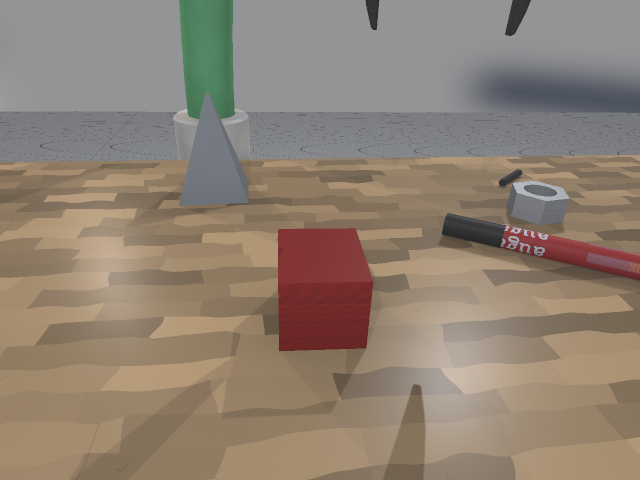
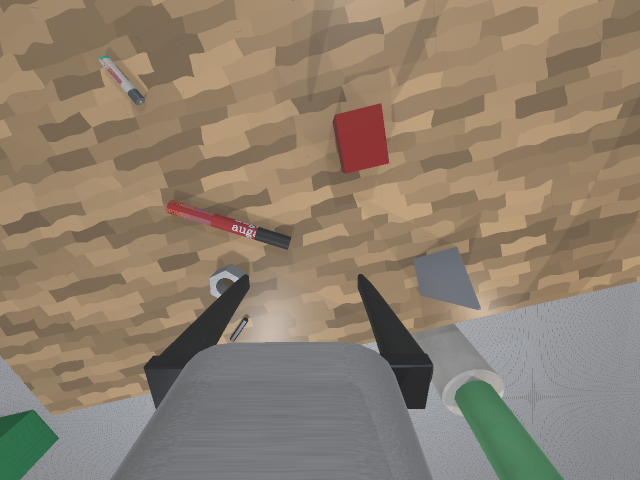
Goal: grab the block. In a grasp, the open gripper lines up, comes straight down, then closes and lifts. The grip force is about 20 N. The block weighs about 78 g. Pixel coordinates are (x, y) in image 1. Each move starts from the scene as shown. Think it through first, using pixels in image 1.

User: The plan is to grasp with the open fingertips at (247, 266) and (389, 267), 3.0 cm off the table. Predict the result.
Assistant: Way in: clear.
The fingers overlap it by 0.9 cm from their tips.
Width at the pads: 4.2 cm
Once gripped, the pads press on it head-on.
Weight: about 78 g
Center of mass: (320, 285), 0.2 cm horizontally from the middle of where it's gripped
The pads can hold that.
Answer: It's held firmly, and lifts cleanly.

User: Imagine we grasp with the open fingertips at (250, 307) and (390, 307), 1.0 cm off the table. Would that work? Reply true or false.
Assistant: Way in: clear.
The fingers overlap it by 2.9 cm from their tips.
Width at the pads: 4.2 cm
Once gripped, the pads press on it head-on.
Weight: about 78 g
Center of mass: (320, 285), 0.6 cm horizontally from the middle of where it's gripped
The pads can hold that.
Answer: true
